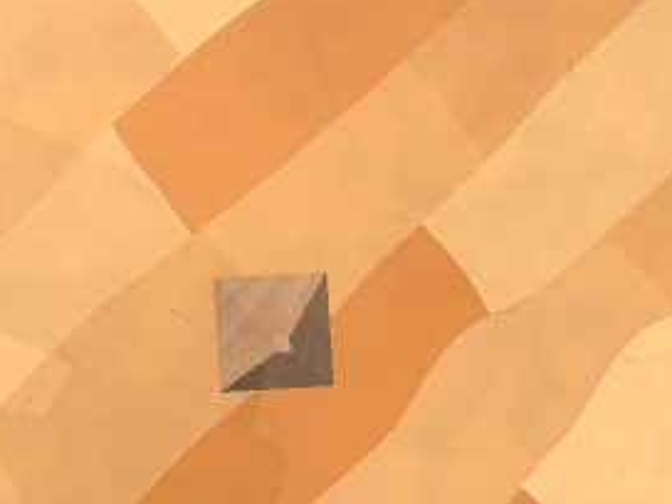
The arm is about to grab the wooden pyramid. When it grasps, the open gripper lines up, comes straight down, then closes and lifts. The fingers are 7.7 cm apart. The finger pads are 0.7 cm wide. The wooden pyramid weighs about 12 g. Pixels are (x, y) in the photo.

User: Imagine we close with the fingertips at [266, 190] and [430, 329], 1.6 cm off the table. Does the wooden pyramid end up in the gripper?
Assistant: No
